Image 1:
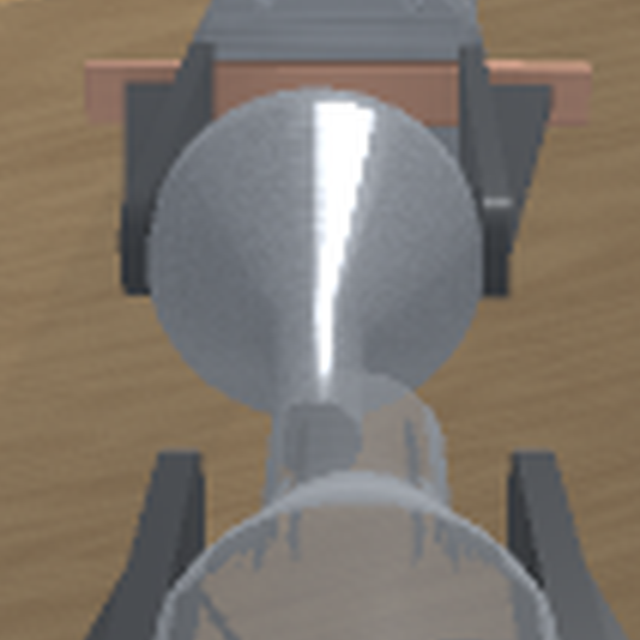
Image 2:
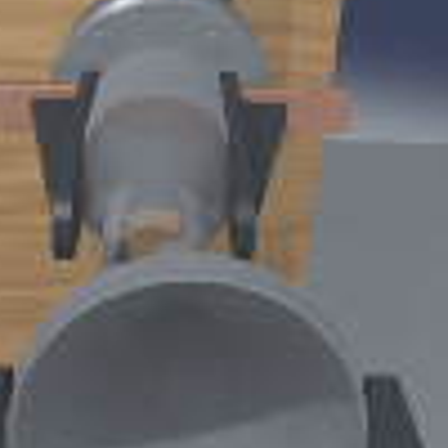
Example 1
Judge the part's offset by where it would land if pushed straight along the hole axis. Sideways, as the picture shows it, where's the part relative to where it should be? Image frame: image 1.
Too far left

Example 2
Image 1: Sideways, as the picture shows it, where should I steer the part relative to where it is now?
Further right

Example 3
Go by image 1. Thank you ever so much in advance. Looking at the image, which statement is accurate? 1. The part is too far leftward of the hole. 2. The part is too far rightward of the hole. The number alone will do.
1
